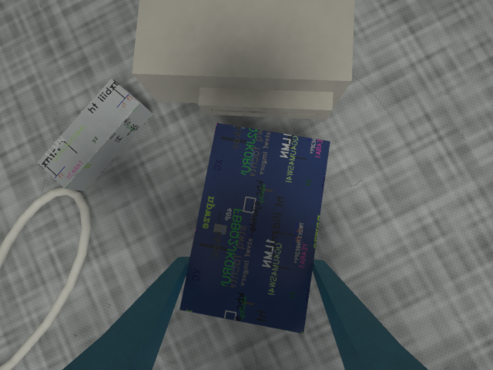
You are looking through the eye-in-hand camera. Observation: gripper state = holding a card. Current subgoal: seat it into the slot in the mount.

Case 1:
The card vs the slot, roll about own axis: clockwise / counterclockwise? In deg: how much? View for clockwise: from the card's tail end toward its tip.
1.9° clockwise
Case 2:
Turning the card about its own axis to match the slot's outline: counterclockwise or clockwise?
counterclockwise
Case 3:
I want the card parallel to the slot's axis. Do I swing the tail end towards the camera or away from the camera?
away
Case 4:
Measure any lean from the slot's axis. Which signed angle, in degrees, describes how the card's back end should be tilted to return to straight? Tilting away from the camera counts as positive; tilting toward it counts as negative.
+4.1°
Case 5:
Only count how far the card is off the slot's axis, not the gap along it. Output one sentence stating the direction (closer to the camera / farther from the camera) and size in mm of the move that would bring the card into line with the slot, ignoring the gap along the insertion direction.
Move it 15.0 mm farther from the camera.
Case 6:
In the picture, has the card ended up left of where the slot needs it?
No
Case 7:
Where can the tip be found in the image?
(272, 132)
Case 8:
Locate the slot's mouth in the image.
(264, 112)
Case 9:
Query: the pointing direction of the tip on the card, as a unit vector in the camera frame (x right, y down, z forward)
[0.17, -0.97, 0.15]
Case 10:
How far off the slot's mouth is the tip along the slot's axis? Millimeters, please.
14.6 mm
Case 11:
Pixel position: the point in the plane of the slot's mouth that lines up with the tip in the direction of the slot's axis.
(274, 102)
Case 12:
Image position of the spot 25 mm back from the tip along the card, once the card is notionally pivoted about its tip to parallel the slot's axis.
(269, 184)
